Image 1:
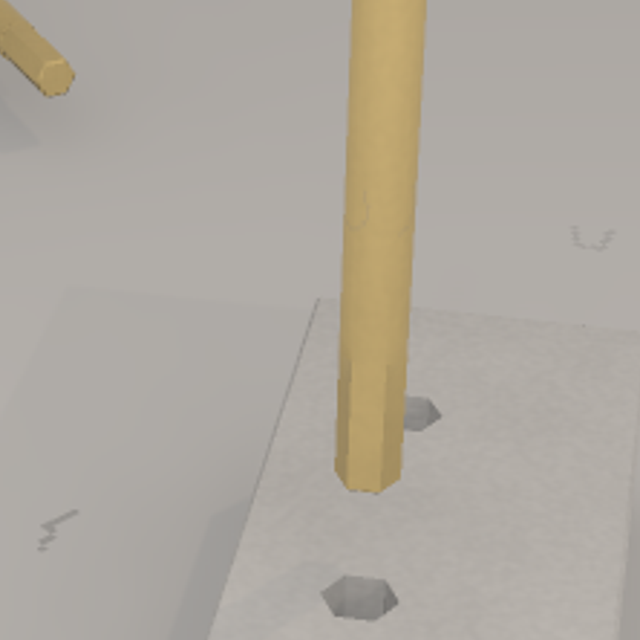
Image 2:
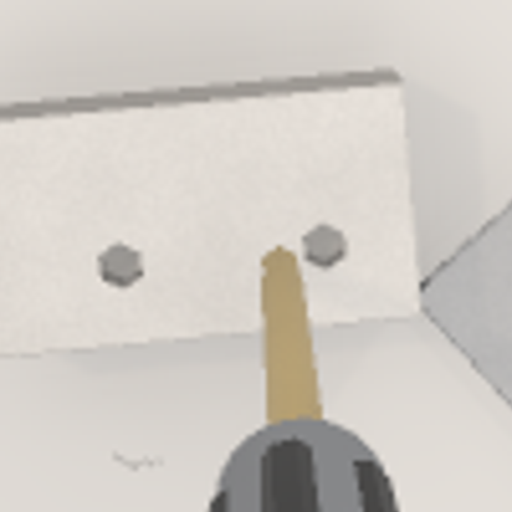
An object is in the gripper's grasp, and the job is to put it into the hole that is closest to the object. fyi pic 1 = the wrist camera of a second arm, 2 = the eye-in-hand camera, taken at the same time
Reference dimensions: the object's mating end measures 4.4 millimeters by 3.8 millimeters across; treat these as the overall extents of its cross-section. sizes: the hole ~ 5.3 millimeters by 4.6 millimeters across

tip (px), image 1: [367, 477]
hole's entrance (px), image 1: [360, 597]
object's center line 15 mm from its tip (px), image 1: [376, 279]
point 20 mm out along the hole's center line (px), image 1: [371, 335]
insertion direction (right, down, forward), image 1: [-0.02, 0.83, 0.55]
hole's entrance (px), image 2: [324, 246]
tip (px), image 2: [280, 265]
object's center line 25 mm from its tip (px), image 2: [285, 316]
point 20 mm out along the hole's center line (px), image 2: [332, 283]
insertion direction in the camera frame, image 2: [-0.07, -0.35, 0.94]
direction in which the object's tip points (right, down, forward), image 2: [-0.07, -0.35, 0.94]
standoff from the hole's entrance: 6.0 mm
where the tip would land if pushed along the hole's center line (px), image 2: [279, 255]
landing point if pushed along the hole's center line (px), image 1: [364, 552]
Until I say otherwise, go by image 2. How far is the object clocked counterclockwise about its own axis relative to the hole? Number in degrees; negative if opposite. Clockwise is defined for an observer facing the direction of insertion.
0
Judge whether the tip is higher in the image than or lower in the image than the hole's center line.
lower
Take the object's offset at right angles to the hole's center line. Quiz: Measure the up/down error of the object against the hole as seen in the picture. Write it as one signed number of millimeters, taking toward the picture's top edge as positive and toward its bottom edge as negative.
-0.9 mm
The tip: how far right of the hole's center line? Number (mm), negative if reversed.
-5.1
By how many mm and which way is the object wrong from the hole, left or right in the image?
5.1 mm left
